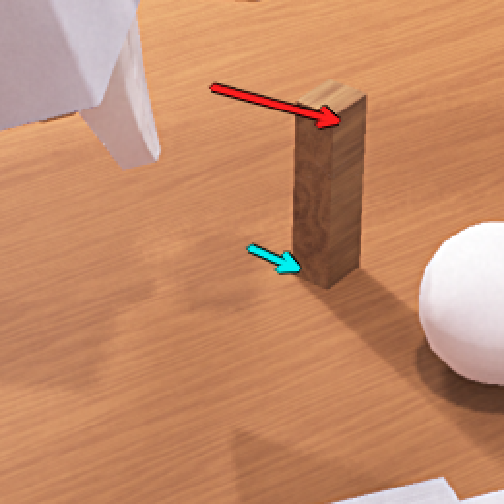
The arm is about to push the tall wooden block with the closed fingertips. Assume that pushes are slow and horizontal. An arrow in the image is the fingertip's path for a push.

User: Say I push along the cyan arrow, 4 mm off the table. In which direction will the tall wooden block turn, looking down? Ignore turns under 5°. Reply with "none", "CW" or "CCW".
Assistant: CCW
